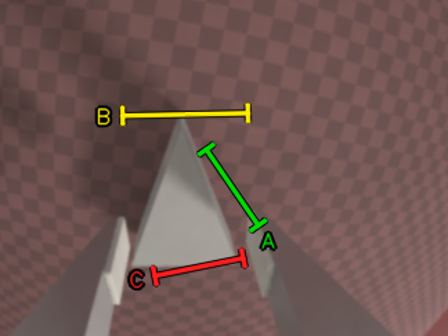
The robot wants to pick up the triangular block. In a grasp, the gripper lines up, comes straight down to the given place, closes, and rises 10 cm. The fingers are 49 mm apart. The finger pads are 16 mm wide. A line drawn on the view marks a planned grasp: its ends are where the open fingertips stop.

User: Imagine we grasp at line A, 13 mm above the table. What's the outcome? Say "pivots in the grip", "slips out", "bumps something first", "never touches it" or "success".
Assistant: bumps something first
